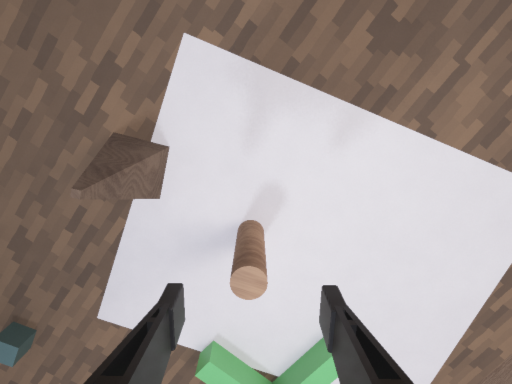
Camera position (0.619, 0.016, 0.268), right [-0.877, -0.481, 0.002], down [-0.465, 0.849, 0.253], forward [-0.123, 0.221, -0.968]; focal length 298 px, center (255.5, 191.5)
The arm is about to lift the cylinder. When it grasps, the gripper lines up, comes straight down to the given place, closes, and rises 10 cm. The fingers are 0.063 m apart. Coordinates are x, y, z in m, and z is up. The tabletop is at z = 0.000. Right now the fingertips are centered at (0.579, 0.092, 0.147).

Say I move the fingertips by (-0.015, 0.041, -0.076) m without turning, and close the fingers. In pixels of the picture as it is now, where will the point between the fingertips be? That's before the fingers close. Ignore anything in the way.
(245, 291)

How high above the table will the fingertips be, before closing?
0.071 m

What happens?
A finger catches its edge, and pushes it aside.
